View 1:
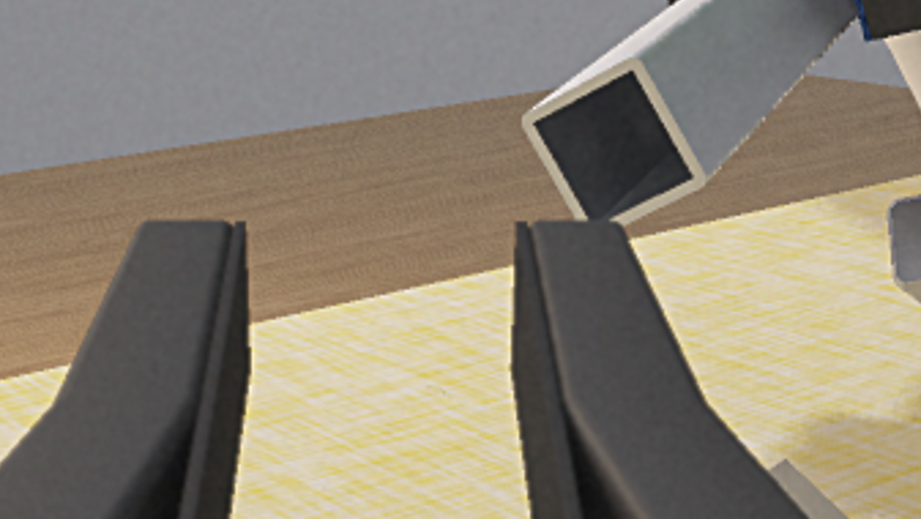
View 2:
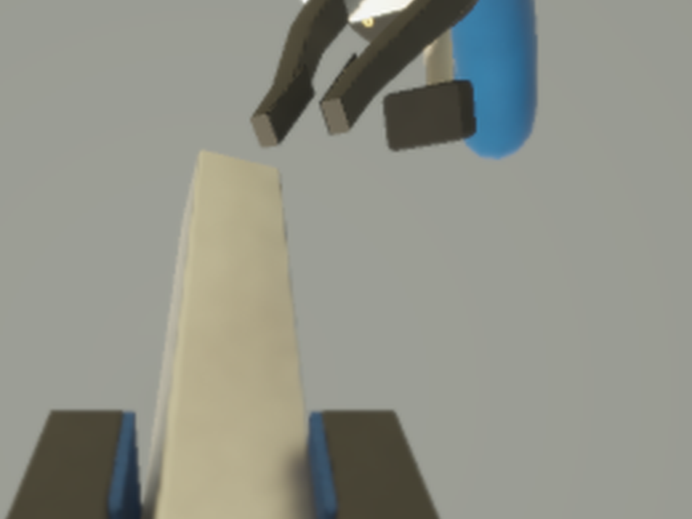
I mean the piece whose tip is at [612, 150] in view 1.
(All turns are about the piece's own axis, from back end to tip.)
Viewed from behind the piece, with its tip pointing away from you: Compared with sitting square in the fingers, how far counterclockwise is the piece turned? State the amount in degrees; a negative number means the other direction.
-13.7
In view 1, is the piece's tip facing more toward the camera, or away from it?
toward
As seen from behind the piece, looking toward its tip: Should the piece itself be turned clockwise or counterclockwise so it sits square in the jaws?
counterclockwise
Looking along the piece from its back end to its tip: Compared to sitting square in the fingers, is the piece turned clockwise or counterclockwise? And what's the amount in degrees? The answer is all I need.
clockwise, 13.7°
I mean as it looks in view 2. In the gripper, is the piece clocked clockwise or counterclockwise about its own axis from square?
clockwise
